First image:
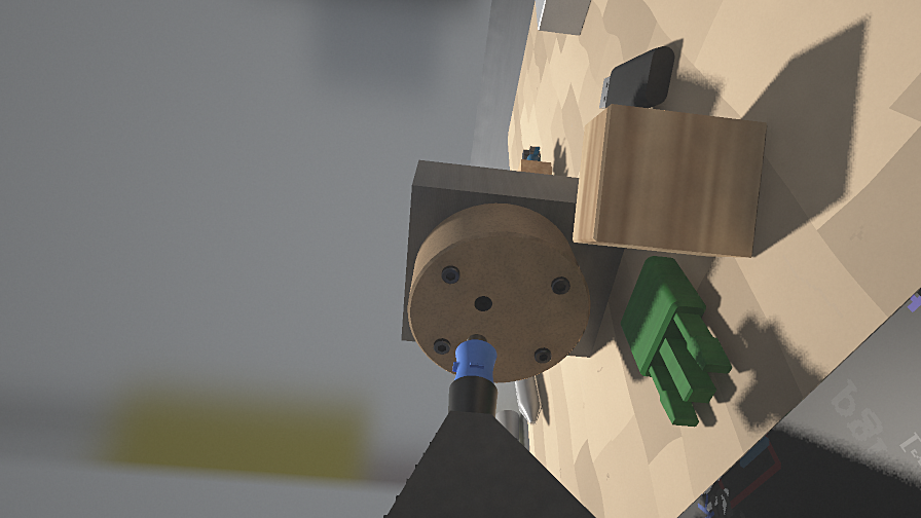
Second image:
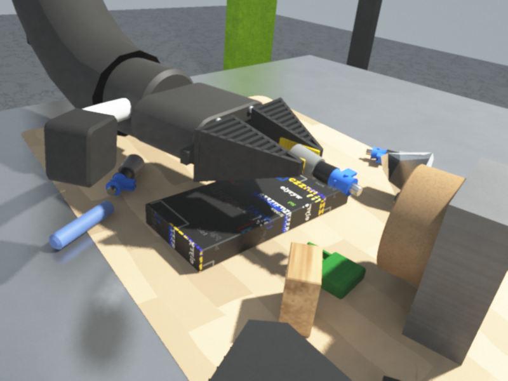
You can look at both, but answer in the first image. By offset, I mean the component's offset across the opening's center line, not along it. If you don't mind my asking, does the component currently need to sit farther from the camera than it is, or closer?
farther
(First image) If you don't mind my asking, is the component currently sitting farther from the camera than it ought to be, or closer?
closer
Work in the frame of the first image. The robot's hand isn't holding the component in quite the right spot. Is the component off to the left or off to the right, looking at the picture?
It's off to the left.
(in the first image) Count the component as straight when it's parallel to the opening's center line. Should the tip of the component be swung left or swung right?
It should be swung left.
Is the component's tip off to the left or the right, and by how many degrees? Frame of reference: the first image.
The right, 5°
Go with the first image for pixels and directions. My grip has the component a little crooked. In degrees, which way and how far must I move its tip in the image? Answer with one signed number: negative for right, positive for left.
5°
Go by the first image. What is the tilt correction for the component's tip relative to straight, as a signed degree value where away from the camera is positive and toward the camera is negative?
+7°
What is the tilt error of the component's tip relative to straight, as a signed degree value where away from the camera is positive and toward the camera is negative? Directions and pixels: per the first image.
-7°
